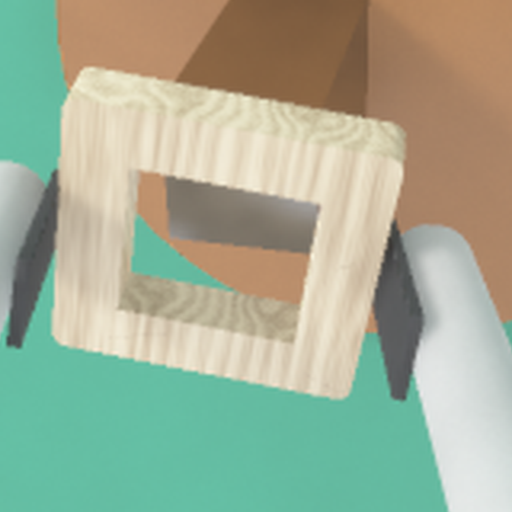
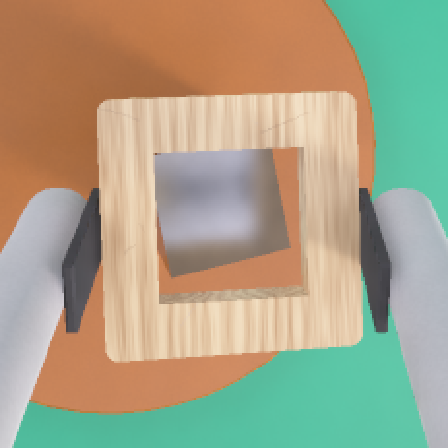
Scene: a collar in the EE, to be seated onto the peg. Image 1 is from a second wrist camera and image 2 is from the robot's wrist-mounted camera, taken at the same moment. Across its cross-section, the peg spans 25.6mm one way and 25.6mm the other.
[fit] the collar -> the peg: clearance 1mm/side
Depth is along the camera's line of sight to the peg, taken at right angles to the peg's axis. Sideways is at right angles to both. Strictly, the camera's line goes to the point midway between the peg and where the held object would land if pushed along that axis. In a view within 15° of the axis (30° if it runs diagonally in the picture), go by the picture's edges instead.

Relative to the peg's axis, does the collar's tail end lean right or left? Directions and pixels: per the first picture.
Right
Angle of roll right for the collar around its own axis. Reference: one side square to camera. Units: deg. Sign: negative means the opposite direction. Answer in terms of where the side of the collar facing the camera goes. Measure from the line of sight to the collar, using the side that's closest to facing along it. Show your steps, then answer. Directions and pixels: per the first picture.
Across its leading end, its midline runs from x=72, y=193 to x=378, y=251
Square to the camera, that would run from x=74, y=182 to x=375, y=262
So it's rolled about 5° left
Final answer: -5
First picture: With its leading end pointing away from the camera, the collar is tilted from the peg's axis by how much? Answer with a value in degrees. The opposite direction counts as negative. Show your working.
If it were straight, the collar would be seen about 37° from end-on
It's seen about 40° from end-on
Its tail end leans 40 - 37 = 3° away from the camera, so its leading end points toward the camera
Final answer: -3
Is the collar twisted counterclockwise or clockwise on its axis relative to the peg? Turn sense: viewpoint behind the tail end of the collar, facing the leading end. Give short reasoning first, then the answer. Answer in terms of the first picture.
Across its leading end, its midline runs from x=72, y=193 to x=378, y=251
Matched to the peg, that would run from x=74, y=213 to x=381, y=231
So it's rolled about 10° clockwise
Final answer: Clockwise
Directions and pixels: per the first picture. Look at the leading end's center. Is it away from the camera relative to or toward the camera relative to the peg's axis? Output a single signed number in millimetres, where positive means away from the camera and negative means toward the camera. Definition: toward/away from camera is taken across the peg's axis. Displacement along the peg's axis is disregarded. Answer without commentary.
-0.5
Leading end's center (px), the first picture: x=224, y=222
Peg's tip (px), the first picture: x=240, y=180
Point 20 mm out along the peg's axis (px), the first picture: x=206, y=250
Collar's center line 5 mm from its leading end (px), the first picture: x=219, y=243
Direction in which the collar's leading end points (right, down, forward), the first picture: [0.14, -0.54, 0.83]
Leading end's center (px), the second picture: x=228, y=218
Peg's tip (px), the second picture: x=220, y=203
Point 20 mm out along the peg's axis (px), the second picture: x=239, y=225
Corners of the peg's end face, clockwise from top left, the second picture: x=145, y=157, x=268, y=129, x=290, y=248, x=171, y=278
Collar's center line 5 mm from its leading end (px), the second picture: x=230, y=222
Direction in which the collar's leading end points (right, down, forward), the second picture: [-0.13, -0.03, 0.99]
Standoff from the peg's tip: 12.6 mm
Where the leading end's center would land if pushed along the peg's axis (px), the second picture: x=216, y=205
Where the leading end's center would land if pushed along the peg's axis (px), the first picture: x=245, y=180
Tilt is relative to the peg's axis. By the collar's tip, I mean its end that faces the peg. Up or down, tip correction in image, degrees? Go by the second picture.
Up 5°
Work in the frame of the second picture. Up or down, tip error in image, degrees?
Down 5°
